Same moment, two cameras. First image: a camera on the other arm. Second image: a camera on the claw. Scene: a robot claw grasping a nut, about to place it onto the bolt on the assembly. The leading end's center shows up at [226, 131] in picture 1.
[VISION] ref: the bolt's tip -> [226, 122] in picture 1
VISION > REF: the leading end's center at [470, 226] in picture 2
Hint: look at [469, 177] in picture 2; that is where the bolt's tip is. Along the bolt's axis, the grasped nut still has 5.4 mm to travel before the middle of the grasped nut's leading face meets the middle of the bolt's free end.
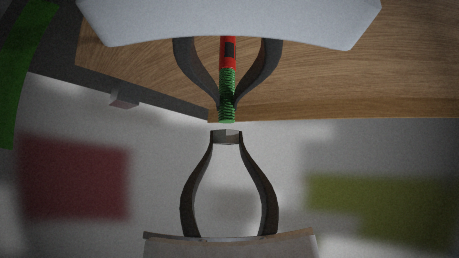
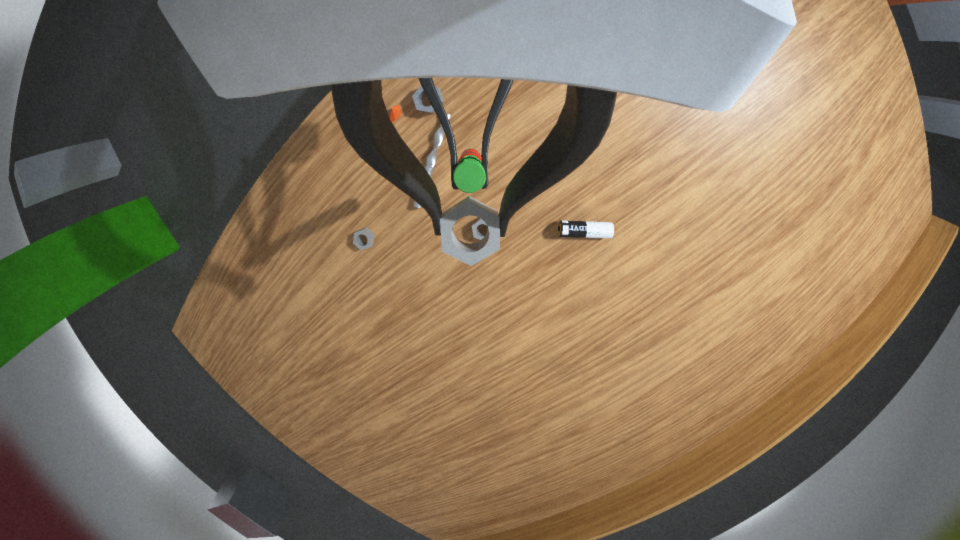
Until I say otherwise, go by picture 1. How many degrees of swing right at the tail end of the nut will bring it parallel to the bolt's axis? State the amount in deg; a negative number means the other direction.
0
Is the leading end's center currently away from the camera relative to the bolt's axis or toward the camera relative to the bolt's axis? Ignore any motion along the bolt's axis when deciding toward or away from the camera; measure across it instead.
away
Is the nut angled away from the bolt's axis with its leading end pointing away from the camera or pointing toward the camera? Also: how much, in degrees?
away, 1°
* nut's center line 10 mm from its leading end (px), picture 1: [225, 140]
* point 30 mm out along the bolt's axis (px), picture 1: [226, 155]
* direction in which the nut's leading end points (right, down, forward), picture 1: [0.01, -0.99, 0.15]
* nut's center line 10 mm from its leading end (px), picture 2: [470, 232]
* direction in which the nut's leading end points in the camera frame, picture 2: [-0.02, -0.36, 0.93]
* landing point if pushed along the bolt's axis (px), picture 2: [470, 223]
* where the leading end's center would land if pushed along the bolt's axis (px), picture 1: [226, 126]
